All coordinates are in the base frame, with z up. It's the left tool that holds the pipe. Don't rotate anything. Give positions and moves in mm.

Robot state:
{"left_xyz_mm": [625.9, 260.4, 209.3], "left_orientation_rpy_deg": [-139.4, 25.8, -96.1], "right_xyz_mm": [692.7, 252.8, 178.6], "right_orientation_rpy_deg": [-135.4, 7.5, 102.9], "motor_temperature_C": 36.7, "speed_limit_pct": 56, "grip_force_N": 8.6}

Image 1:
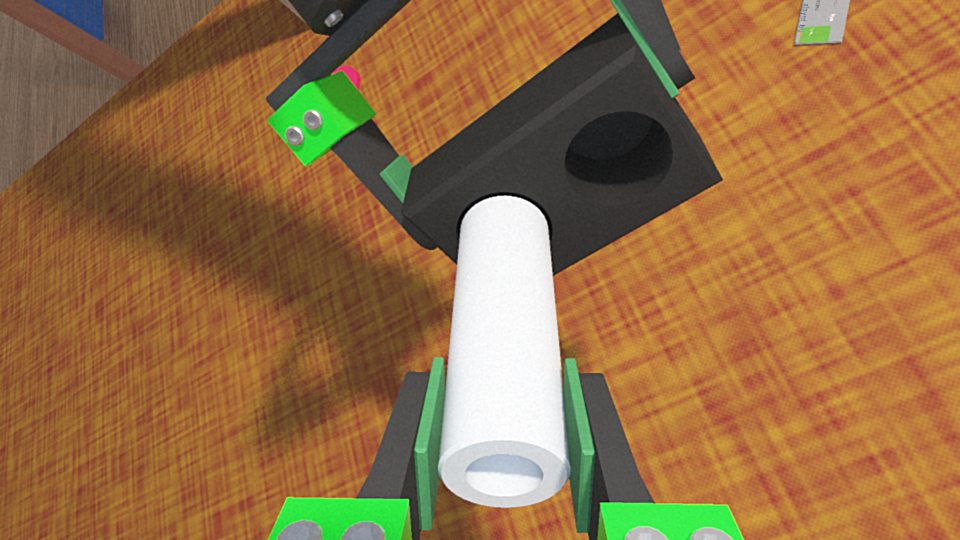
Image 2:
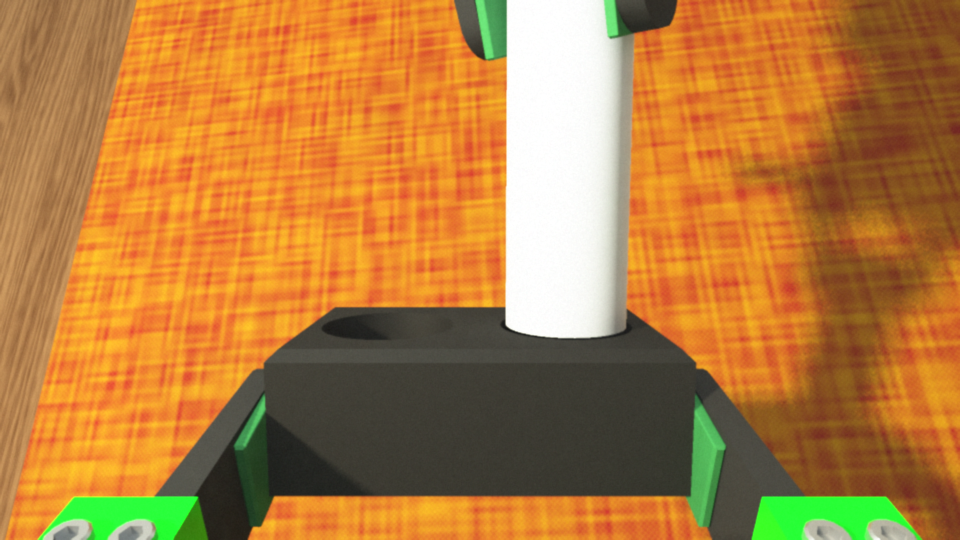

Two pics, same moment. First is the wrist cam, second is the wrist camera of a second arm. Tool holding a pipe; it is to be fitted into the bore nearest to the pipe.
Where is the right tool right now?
[692.7, 252.8, 178.6]
